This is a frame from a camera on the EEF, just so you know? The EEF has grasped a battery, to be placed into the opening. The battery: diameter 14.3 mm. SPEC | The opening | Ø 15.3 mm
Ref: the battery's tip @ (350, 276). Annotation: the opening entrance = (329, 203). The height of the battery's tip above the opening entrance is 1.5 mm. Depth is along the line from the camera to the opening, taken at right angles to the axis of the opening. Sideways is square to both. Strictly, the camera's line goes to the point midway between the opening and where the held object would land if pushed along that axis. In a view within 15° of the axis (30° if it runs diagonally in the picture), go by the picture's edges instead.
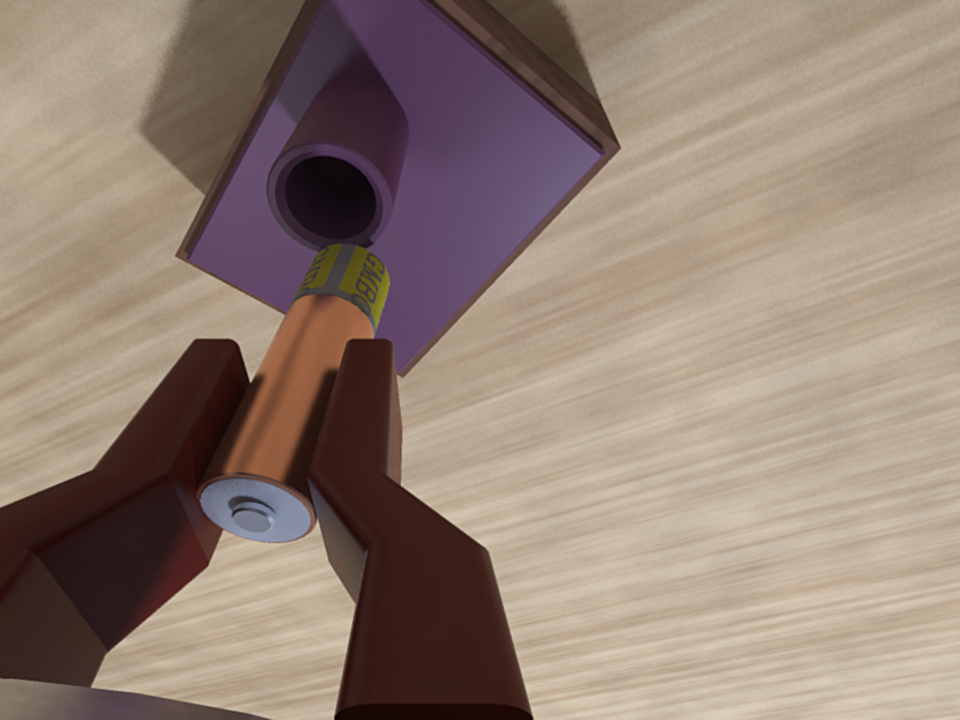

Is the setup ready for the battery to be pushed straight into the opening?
No. Tilt the battery's tail end 3 degrees right, pivoting on its leading end. Shift the battery 7.4 mm left and 11.7 mm towards the camera. Then slide it straight in.

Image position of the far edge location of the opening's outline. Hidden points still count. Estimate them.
(318, 239)

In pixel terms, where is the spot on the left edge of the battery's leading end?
(312, 261)

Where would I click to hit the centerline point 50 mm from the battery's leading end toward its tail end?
(255, 512)

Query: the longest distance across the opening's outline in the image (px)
96 px

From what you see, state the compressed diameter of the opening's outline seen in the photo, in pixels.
79 px

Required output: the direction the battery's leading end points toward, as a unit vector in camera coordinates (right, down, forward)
[0.06, -0.66, 0.75]

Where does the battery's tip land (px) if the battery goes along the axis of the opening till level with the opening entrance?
(352, 272)
